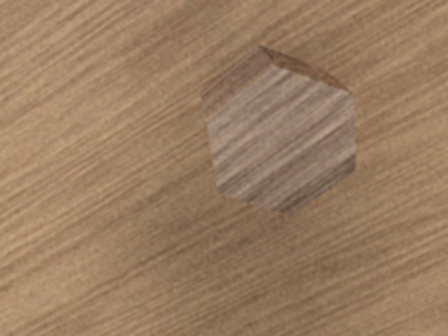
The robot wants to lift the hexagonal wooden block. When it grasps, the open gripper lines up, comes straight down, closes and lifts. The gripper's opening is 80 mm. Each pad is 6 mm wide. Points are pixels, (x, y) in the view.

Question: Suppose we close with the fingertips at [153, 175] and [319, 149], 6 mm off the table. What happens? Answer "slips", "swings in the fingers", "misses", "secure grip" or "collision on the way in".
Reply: collision on the way in
